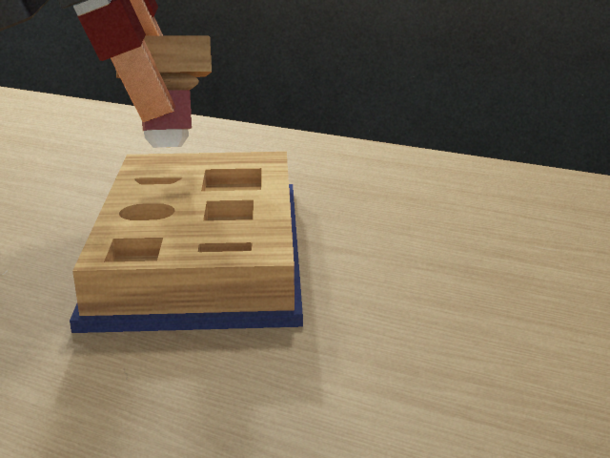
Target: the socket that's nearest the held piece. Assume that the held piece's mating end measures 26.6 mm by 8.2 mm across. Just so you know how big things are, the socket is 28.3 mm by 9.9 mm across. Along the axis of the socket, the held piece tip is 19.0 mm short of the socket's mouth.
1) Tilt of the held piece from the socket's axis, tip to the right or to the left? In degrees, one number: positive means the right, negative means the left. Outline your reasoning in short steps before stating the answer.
Tip at (167, 147)
50 mm back along its center line: (162, 62)
If it were straight, that would be at (160, 64)
The difference has a component of 2.6 px to the right
At about 1.74 px/mm, that's 2.6 / 1.74 = 1.5 mm
Its upper end leans asin(1.5 / 50) = 2° that way, so its tip points to the left
Answer: -2
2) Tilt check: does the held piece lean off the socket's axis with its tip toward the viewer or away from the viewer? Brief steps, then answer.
If it were straight, the held piece would be seen about 71° from end-on
It's seen about 91° from end-on
Its upper end leans 91 - 71 = 20° away from the viewer, so its tip points toward the viewer
Answer: toward
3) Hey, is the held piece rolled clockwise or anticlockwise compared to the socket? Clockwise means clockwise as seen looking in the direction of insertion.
anticlockwise
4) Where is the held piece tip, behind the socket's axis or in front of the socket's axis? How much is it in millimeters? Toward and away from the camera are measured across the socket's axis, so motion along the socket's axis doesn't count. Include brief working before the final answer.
Tip at (167, 147), socket at (157, 180)
Gap along the axis ≈ 19.0 mm
Pushed straight in, it lands at (170, 176)
Its miss has a component of 3.2 px away from the viewer
Scale that way ≈ 0.61 px/mm
Offset = 3.2 / 0.61 = 5.2 mm
Answer: 5.2 mm behind
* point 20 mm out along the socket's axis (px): (154, 149)
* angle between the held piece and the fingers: 31°
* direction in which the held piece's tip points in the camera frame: [0.04, 0.99, 0.09]
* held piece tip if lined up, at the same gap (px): (154, 151)
